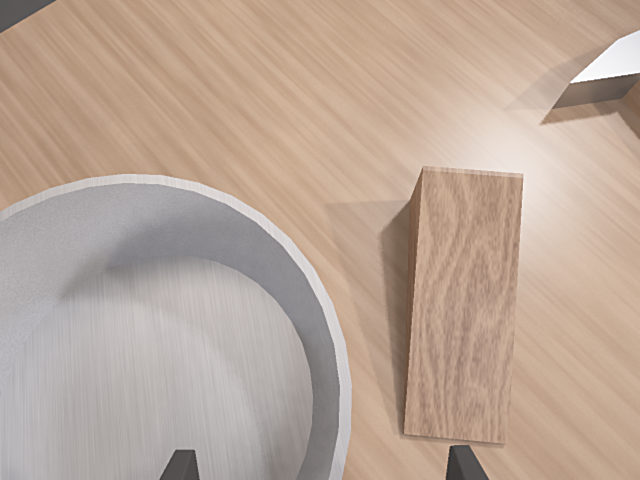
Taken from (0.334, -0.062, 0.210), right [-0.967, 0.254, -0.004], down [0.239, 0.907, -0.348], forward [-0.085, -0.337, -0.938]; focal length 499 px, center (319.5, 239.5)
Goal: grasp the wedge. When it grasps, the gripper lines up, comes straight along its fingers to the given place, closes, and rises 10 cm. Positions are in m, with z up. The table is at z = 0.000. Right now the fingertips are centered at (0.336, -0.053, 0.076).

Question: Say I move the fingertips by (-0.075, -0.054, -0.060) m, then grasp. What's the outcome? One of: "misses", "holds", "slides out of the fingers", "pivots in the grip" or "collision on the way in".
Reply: holds

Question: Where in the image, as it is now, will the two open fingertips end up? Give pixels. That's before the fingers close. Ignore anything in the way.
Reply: (391, 263) and (541, 261)

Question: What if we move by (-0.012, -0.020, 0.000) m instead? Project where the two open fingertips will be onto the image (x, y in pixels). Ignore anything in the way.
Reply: (228, 372) and (462, 368)

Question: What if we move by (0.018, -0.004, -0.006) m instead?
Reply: (130, 468) and (369, 464)
